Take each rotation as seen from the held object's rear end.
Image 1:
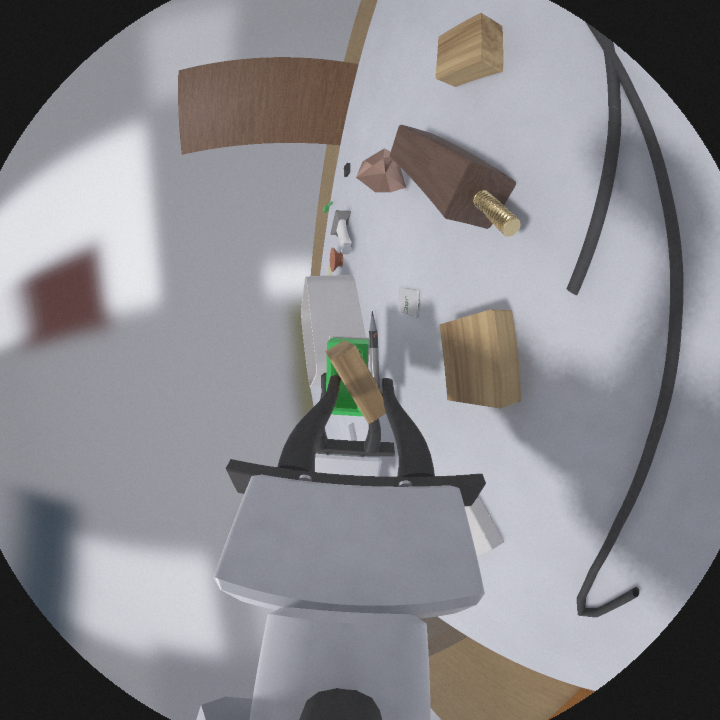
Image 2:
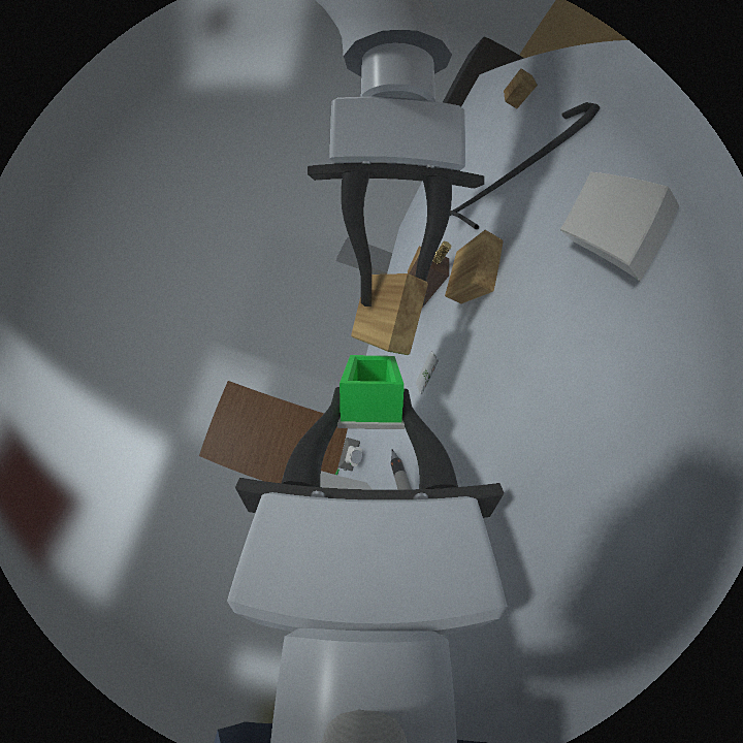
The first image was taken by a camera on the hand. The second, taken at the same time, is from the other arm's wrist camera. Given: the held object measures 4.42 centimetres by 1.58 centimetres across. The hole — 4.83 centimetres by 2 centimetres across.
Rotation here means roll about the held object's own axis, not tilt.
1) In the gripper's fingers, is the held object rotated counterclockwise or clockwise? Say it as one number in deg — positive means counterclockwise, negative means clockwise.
32.1

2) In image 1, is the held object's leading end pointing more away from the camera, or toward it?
Away

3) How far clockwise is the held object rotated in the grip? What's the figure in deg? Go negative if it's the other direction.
-32.1
